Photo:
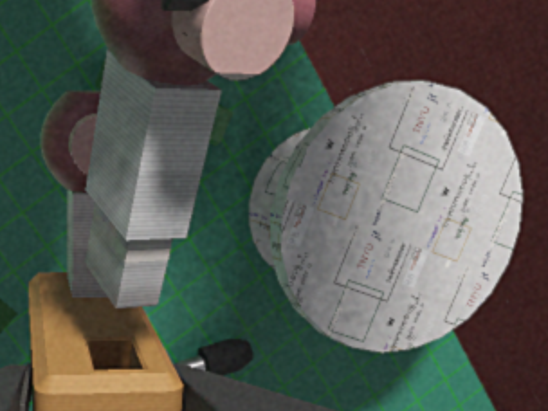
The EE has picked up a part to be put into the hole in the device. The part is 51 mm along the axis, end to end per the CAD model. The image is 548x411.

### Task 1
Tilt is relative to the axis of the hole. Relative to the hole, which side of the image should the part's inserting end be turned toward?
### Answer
Right

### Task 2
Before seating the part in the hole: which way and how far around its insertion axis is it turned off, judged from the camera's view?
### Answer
counterclockwise 17°

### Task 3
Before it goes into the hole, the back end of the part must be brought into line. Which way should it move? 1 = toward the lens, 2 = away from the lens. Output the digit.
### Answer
2

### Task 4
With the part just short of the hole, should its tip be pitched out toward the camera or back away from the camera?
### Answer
Out toward the camera

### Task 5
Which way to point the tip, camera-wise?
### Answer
Toward the camera.

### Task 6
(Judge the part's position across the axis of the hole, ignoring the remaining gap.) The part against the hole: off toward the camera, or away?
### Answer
toward the camera

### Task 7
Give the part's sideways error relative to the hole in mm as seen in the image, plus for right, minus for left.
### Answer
+0.7 mm
